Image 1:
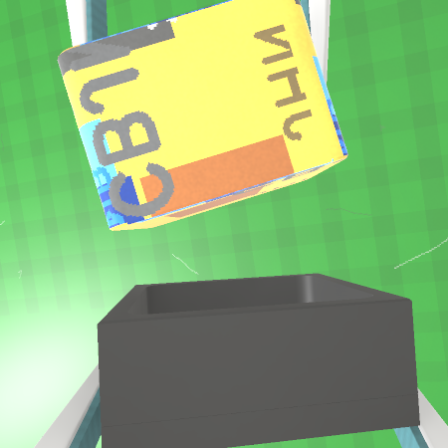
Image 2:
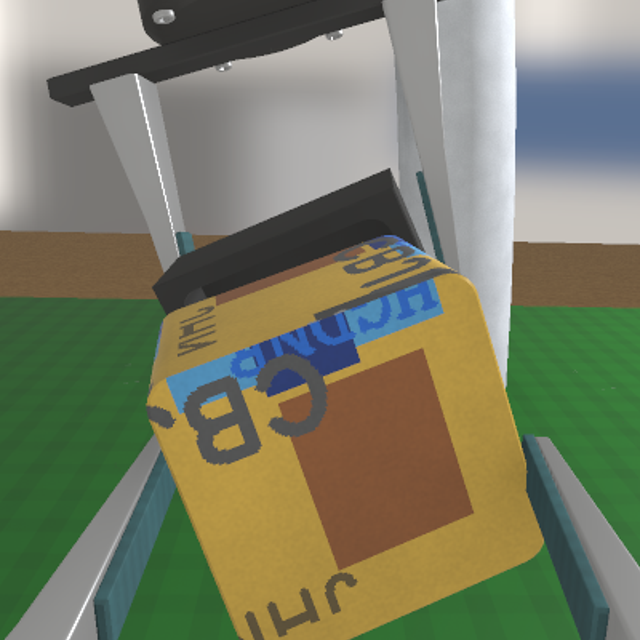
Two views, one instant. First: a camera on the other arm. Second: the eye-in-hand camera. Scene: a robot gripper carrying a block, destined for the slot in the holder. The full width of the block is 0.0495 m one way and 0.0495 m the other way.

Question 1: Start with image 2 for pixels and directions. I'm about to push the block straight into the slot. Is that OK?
No. Tilt the block's rear end 12.5° left and 7.5° away from the camera, pivoting on its leading end. Roll it 6.1° counterclockwise, as seen from its rear end. Move the block 2.9 mm away from the camera. Then slide it straight in.
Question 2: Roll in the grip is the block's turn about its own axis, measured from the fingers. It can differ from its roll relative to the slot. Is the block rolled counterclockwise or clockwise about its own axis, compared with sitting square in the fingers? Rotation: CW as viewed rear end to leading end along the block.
Counterclockwise
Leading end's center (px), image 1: [230, 199]
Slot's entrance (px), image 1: [241, 290]
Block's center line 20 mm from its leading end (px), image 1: [206, 122]
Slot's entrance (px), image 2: [323, 352]
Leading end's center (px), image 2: [320, 388]
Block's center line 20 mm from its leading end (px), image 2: [340, 432]
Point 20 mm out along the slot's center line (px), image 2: [317, 395]
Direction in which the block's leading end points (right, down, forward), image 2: [-0.19, -0.16, 0.97]
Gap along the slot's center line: 22.5 mm
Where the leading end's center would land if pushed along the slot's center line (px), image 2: [326, 341]
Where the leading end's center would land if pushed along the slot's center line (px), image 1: [234, 291]
